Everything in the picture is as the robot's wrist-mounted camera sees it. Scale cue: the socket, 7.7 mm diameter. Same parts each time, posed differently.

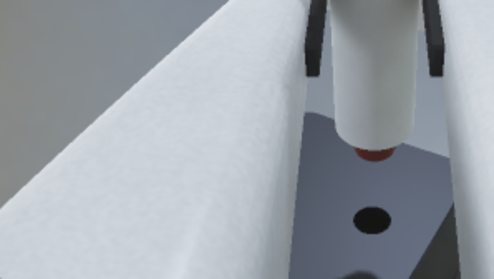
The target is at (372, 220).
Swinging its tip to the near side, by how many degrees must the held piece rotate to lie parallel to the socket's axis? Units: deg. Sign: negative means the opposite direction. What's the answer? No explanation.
1
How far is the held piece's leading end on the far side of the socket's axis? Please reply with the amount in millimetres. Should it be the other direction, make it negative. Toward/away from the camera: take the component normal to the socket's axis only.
-1.6

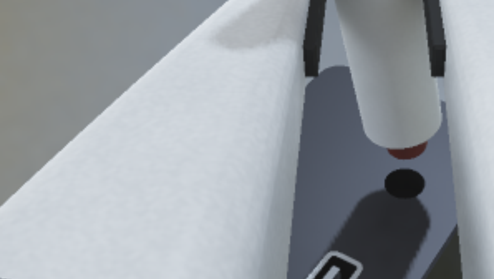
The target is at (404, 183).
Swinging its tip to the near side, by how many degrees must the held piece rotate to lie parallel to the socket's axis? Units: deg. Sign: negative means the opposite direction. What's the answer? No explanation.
-2
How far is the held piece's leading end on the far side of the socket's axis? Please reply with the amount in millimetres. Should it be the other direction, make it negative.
1.2

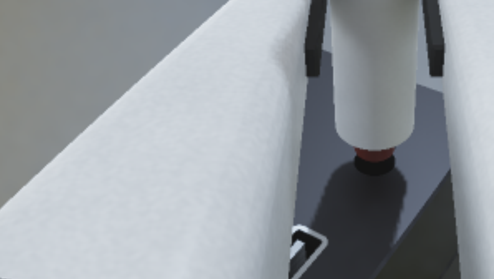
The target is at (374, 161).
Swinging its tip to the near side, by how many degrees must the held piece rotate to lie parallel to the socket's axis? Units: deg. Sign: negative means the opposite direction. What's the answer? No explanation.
0
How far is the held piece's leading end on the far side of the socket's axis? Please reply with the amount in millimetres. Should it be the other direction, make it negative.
0.0

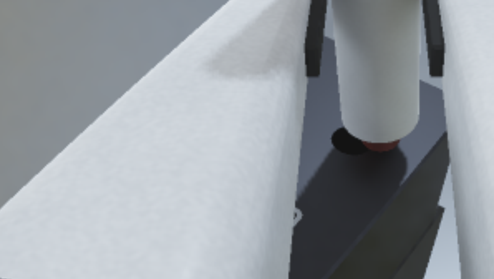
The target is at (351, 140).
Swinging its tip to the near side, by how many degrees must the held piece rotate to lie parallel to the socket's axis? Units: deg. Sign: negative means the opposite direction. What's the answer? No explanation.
5
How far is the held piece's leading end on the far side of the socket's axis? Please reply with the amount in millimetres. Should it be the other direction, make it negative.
1.3

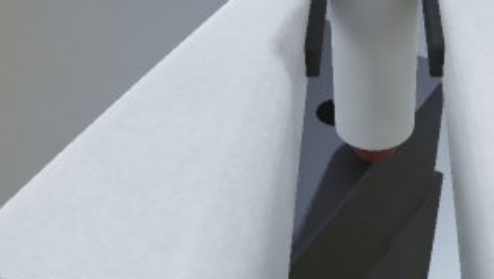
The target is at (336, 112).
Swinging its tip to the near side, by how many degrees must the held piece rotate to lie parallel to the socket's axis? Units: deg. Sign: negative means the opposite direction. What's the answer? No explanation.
-2
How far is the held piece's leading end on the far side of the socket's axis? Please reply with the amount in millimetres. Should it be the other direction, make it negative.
-9.8
